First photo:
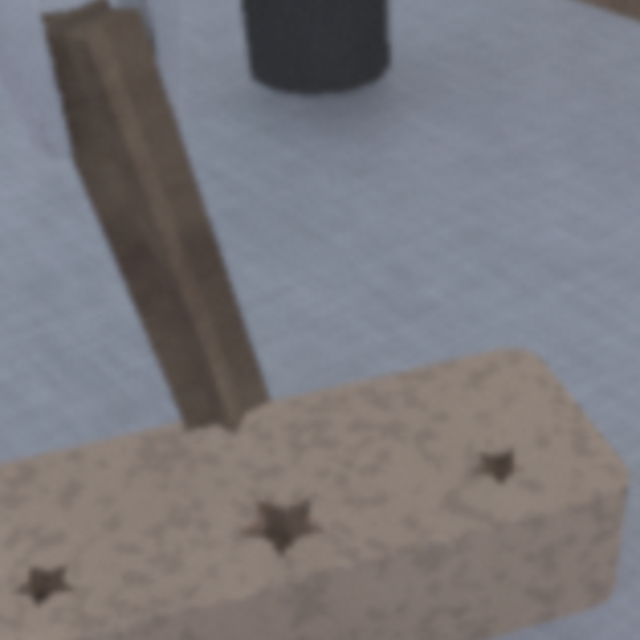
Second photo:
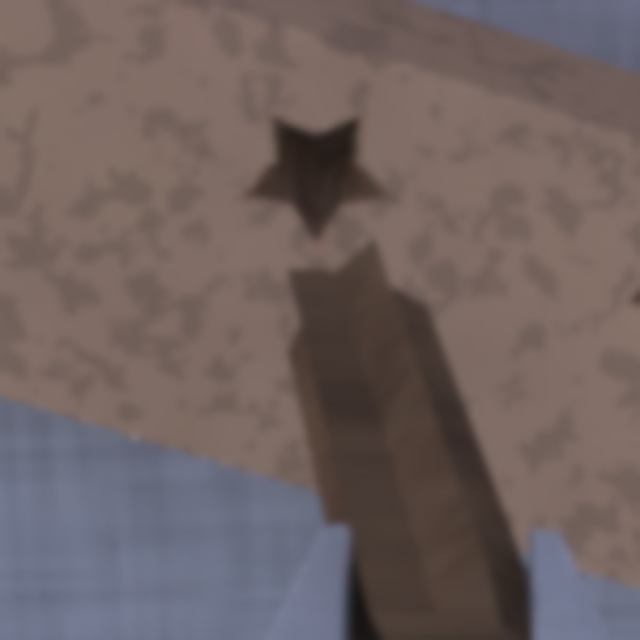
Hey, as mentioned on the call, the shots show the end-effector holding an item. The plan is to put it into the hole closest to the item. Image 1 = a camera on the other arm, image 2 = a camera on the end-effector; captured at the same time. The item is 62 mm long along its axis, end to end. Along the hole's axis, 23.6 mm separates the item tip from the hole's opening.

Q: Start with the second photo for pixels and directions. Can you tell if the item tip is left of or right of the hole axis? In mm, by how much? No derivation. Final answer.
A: right, 4.8 mm
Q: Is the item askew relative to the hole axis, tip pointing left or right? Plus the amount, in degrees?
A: left, 8°
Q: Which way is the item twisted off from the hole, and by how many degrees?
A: Counterclockwise, 18°
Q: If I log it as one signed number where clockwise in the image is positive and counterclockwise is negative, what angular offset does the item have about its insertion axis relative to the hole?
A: -18°
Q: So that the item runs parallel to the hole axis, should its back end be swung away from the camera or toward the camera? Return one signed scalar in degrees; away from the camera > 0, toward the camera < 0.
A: -2
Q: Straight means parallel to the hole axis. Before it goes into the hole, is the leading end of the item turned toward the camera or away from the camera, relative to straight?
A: toward
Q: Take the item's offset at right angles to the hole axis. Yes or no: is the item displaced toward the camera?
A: No
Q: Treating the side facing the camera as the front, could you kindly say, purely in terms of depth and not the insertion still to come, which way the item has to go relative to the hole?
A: Toward the front
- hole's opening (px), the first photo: [283, 521]
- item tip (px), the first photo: [226, 407]
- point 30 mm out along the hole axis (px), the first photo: [262, 381]
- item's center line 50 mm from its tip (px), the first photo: [115, 115]
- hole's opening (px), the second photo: [315, 175]
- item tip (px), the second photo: [349, 307]
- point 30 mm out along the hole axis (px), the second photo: [303, 274]
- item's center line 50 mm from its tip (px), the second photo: [427, 571]
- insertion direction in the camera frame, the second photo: [0.01, -0.29, 0.96]
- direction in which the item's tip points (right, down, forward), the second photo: [-0.13, -0.33, 0.93]
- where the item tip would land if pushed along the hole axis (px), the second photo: [355, 226]
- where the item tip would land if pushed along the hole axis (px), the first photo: [245, 515]
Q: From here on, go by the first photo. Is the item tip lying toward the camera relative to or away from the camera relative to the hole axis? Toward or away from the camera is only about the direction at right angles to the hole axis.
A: away
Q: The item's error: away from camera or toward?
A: Away from the camera.
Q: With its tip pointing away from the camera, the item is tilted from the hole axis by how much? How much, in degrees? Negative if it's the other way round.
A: +1
